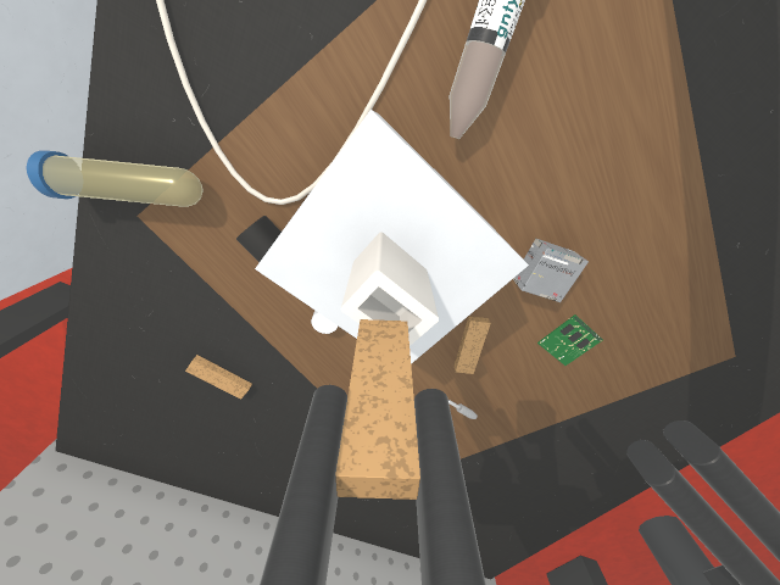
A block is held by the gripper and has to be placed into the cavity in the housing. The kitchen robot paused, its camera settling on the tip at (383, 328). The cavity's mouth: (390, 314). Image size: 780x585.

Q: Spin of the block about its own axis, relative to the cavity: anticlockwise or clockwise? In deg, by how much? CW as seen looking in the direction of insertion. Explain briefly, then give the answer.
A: Across its tip, its midline runs from (360, 327) to (406, 329)
Matched to the cavity, that would run from (365, 315) to (400, 341)
So it's rolled about 39° anticlockwise
So: anticlockwise, 39 degrees
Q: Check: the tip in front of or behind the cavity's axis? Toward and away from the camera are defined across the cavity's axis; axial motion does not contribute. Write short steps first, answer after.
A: Tip at (383, 328), cavity at (390, 314)
Gap along the axis ≈ 5.9 mm
Pushed straight in, it lands at (383, 321)
Its miss has a component of 6.9 px away from the viewer
Scale that way ≈ 1.87 px/mm
Offset = 6.9 / 1.87 = 3.7 mm
So: behind
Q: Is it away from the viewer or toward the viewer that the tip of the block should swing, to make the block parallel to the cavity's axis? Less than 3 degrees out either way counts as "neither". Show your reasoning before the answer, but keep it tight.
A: If it were straight, the block would be seen about 35° from end-on
It's seen about 35° from end-on
Its rear end leans 35 - 35 = 0°
So: neither
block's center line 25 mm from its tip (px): (382, 368)
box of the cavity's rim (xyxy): [357, 286, 422, 339]
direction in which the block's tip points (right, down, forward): [0.01, -0.48, 0.88]
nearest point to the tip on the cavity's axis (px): (390, 321)
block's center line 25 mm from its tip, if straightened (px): (382, 368)
